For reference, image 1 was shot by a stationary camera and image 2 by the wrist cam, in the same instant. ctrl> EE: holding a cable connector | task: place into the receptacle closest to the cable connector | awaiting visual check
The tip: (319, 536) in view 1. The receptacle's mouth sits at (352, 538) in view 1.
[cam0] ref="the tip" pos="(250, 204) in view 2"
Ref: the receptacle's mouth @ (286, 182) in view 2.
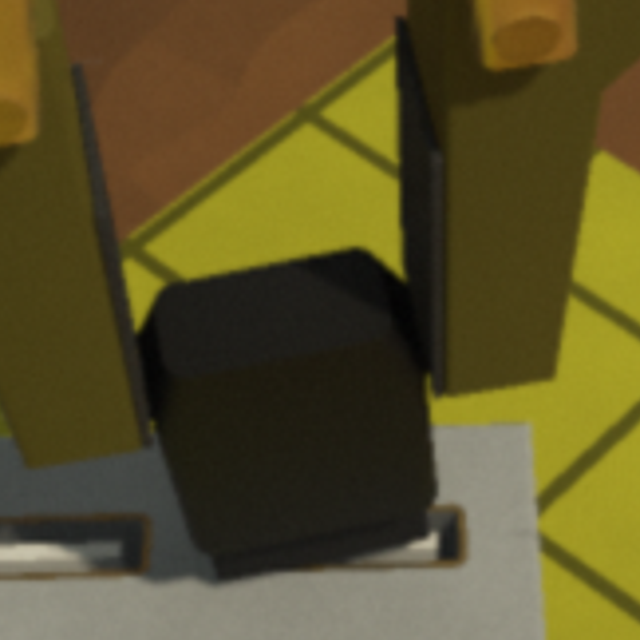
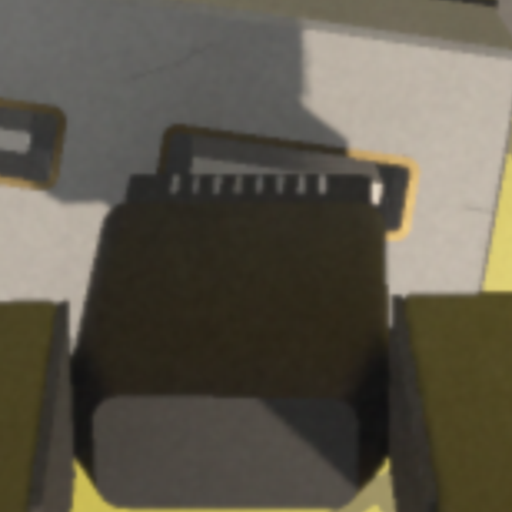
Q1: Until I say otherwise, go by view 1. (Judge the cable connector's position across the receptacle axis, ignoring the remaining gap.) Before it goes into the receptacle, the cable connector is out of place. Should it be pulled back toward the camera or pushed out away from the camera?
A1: Pushed out

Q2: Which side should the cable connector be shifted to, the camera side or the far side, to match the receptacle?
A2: The far side, 1 mm.

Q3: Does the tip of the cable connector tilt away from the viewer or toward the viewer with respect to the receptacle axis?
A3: Away

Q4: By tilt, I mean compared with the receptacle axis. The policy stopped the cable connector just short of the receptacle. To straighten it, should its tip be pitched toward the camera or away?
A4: Its tip should be pitched toward the camera.

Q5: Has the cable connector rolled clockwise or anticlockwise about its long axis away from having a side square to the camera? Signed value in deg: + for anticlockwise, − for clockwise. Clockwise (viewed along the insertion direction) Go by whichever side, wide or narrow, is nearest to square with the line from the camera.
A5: 0

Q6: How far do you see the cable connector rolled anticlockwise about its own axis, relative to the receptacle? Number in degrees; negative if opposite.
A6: +10

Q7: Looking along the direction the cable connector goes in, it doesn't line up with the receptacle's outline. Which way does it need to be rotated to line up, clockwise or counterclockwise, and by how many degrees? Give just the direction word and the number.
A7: clockwise 10
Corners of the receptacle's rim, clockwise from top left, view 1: (244, 516), (458, 510), (460, 560), (243, 567)
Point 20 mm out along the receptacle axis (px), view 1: (344, 411)
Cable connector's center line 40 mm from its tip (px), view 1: (274, 323)
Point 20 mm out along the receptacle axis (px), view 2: (297, 249)
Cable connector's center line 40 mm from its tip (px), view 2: (227, 440)
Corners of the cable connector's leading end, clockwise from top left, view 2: (128, 172), (371, 173), (371, 235), (131, 234)
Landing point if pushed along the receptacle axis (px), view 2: (249, 195)
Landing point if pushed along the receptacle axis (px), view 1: (321, 552)

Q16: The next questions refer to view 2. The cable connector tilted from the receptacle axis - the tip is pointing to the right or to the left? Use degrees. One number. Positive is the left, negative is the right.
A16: -5

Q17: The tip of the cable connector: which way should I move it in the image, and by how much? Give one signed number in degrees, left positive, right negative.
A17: 5°
